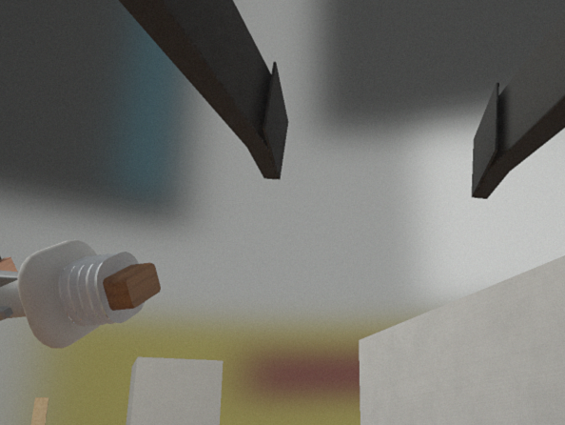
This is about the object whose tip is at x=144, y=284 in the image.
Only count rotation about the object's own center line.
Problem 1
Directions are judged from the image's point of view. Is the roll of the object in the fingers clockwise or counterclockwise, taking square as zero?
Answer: clockwise
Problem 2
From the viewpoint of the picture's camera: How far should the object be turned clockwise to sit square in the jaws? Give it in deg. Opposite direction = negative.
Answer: -7
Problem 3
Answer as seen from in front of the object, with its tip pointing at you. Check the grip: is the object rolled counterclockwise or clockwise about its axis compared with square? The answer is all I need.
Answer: clockwise
